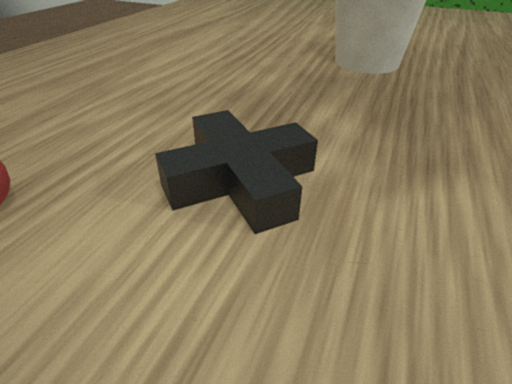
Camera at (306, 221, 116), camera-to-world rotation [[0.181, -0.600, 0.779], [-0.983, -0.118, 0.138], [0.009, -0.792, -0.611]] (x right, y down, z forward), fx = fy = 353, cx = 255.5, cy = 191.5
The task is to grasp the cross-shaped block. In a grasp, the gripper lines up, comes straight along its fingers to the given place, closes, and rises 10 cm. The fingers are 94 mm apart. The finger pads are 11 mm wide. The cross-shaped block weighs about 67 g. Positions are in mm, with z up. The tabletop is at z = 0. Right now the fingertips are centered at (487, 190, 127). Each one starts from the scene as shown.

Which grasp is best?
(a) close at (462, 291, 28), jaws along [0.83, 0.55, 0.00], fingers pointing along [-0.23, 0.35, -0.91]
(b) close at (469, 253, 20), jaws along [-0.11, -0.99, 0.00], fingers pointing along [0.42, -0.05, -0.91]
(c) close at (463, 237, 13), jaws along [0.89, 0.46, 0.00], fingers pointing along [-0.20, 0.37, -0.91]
(c)

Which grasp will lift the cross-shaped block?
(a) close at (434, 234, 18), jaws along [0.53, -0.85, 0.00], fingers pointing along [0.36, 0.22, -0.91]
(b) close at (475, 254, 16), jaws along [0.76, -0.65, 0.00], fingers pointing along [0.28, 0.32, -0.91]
(a)

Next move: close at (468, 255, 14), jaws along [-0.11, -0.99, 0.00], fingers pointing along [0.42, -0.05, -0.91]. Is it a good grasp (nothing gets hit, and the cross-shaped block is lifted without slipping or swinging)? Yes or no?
Yes

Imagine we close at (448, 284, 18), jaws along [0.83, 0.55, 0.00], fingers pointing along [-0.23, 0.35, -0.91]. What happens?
It's held firmly, and lifts cleanly.

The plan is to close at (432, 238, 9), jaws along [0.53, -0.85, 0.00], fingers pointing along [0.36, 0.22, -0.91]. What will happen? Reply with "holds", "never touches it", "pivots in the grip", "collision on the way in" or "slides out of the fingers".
holds

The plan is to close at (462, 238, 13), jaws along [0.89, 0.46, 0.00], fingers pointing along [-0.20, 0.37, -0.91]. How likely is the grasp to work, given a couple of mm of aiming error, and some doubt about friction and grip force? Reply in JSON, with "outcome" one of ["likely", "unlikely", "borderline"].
{"outcome": "likely"}
